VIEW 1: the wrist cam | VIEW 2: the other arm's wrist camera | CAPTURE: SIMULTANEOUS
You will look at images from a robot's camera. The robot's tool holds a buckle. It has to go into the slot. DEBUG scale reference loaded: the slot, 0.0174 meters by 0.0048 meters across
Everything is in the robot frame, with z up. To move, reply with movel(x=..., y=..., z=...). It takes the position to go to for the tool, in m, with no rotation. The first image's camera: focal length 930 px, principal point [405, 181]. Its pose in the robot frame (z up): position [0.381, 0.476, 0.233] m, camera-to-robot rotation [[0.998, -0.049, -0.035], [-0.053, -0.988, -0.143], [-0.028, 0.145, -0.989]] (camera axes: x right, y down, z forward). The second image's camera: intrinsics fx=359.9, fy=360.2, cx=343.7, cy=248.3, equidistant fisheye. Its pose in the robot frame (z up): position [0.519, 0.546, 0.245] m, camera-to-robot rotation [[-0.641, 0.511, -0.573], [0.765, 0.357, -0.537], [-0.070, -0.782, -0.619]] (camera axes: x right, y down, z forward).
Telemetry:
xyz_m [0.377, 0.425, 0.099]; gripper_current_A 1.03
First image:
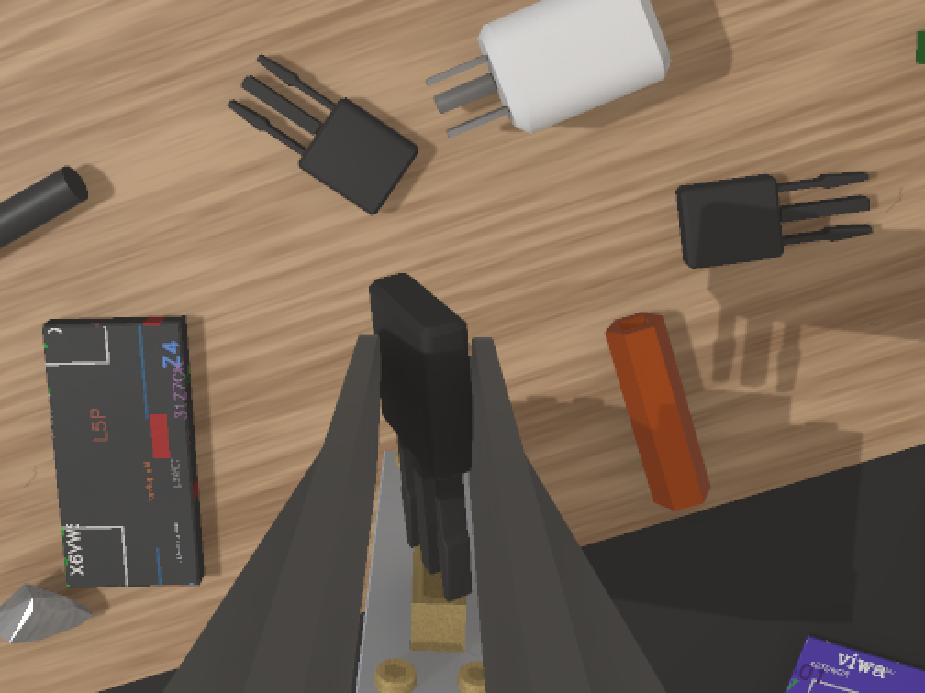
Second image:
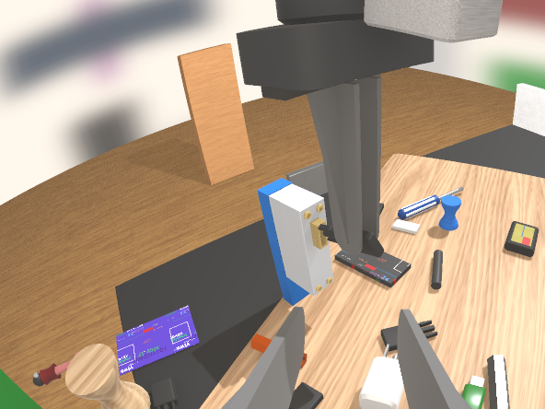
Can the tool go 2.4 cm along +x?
movel(x=0.401, y=0.425, z=0.099)

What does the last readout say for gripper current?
1.03 A

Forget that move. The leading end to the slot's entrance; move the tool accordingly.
movel(x=0.377, y=0.423, z=0.095)
